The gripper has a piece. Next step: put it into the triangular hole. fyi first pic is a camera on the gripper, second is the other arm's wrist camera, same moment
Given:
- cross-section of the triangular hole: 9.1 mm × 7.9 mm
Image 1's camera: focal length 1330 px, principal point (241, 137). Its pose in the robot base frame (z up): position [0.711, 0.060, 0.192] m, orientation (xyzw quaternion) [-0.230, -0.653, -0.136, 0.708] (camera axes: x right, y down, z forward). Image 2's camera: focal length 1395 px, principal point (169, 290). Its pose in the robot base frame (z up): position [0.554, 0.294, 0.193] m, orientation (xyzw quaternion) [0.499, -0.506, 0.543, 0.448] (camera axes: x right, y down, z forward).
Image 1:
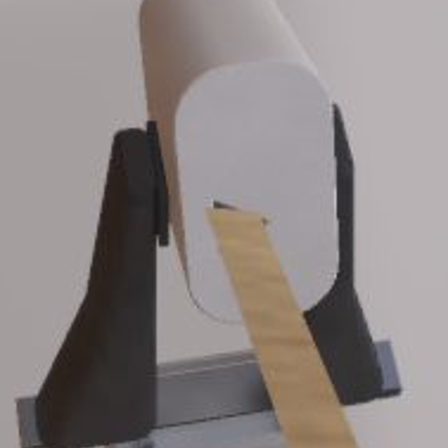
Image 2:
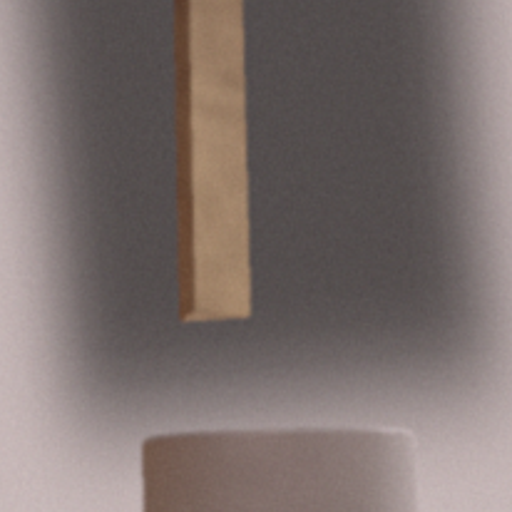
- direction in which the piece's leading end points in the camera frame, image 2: [0.02, 0.98, -0.17]
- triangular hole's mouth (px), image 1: (233, 227)
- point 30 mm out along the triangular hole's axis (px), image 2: (223, 121)
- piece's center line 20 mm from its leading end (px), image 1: (257, 299)
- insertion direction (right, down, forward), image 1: [-0.17, -0.41, 0.90]
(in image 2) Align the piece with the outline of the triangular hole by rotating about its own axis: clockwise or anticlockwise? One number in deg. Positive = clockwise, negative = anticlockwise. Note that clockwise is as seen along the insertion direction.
16
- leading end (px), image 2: (208, 316)
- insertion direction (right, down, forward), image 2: [0.02, 0.99, -0.17]
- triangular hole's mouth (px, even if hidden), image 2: (233, 442)
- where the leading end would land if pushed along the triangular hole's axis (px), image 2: (212, 448)
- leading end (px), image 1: (228, 222)
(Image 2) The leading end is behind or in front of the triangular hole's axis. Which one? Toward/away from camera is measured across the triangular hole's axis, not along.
behind
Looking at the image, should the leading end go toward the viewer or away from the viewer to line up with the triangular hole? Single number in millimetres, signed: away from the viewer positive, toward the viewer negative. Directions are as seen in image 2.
-8.0
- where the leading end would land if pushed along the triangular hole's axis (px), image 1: (213, 180)
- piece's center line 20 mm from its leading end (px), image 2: (204, 118)
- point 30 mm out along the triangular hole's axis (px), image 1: (274, 340)
